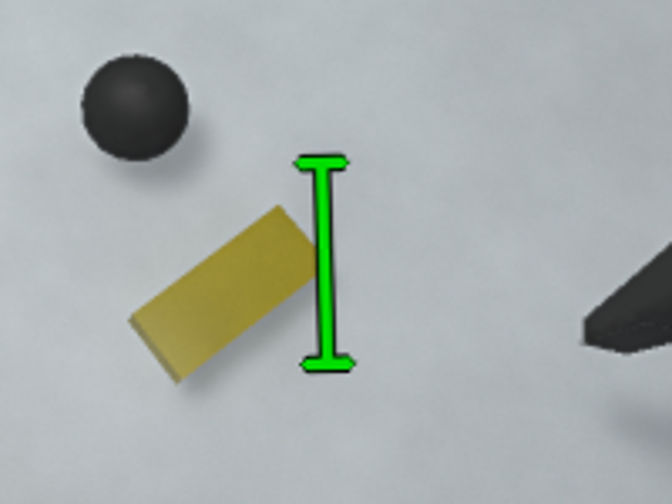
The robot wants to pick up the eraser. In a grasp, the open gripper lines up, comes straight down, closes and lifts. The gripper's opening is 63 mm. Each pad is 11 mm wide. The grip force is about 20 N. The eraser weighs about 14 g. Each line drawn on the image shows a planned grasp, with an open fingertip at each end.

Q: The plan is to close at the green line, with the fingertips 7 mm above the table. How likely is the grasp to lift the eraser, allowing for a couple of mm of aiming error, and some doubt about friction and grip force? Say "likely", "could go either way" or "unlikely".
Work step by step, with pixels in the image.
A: Open fingertips: [327, 363] and [321, 163]
Way in: clear.
The fingers overlap it by 5 mm from their tips.
They only catch its edge, so the first finger pushes it aside.
Answer: unlikely
